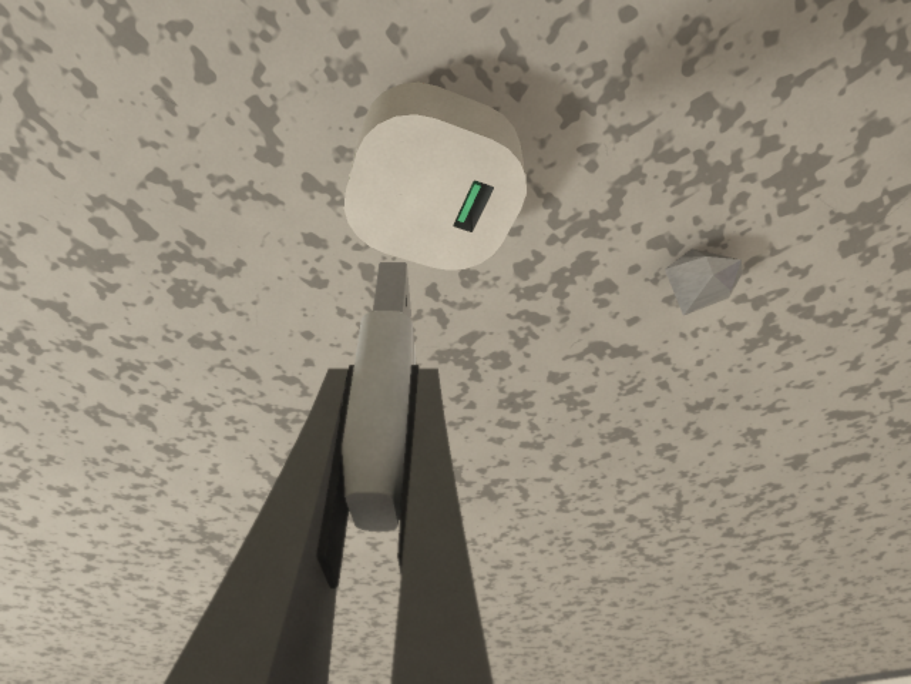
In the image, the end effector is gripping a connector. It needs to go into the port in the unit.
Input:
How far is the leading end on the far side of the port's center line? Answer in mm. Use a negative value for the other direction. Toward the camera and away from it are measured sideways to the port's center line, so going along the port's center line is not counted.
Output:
-4.4
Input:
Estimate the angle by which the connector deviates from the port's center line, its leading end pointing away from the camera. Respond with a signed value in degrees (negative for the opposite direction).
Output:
-3.3
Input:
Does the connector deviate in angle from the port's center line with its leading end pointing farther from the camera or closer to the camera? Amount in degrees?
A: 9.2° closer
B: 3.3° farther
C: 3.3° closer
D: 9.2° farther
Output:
C
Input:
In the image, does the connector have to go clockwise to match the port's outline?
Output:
Yes.
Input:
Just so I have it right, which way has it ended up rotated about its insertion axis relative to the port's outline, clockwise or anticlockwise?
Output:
Anticlockwise
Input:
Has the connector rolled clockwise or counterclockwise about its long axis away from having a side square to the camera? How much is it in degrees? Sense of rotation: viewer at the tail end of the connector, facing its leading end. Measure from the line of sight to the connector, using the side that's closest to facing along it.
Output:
8.8° counterclockwise
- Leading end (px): [395, 288]
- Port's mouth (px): [473, 207]
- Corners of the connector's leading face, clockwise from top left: [378, 261], [407, 261], [411, 312], [385, 312]
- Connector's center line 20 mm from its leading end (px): [386, 385]
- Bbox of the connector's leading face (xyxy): [378, 261, 411, 312]
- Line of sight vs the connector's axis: 44.9°
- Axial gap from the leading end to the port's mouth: 31.5 mm
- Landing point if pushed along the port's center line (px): [406, 186]
